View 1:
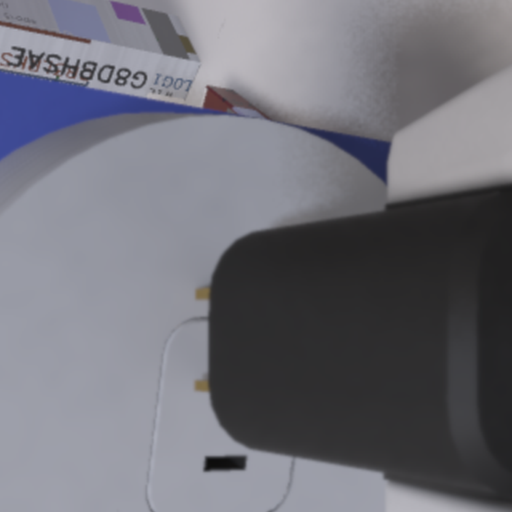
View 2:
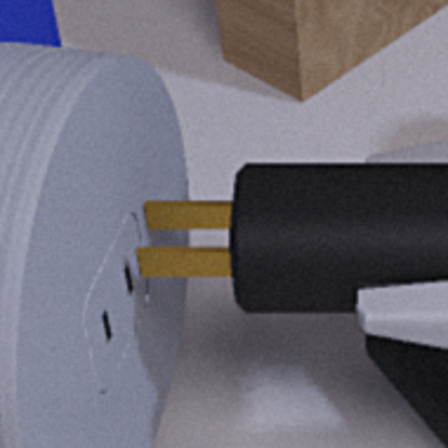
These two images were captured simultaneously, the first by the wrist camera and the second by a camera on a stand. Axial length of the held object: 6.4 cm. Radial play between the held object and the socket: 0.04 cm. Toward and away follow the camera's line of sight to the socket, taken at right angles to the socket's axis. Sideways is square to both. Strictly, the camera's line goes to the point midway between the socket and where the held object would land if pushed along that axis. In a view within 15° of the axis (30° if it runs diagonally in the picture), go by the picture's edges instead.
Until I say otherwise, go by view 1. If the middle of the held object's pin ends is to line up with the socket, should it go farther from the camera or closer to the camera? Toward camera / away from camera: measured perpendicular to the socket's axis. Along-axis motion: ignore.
farther

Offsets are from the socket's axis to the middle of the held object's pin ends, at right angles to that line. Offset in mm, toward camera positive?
10 mm

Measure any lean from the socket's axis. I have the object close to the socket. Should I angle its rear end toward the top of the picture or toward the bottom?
Bottom

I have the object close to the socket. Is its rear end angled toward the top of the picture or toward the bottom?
Top

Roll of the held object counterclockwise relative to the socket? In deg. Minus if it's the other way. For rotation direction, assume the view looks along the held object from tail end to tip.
2

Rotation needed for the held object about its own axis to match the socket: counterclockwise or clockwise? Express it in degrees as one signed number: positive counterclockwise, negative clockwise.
-2

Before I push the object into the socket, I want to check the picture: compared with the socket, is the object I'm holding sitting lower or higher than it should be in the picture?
higher

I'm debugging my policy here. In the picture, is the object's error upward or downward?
Upward
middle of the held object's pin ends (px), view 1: (213, 340)
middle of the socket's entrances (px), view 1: (231, 421)
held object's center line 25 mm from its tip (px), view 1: (312, 340)
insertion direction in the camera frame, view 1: [-0.55, -0.19, 0.82]
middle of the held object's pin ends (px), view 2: (141, 238)
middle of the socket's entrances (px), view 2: (117, 302)
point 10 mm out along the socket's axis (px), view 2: (169, 309)
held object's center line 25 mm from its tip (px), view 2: (274, 238)
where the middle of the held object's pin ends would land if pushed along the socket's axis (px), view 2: (134, 237)
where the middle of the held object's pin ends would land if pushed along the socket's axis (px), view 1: (208, 338)
